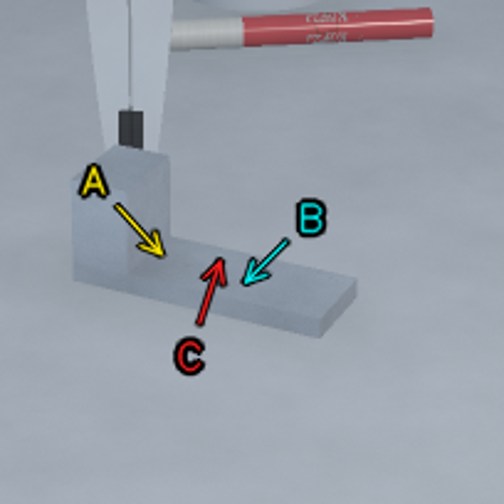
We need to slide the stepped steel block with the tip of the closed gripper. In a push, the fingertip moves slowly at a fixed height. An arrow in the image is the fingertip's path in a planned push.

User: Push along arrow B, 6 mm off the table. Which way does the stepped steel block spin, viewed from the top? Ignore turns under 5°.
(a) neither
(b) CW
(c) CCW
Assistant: b
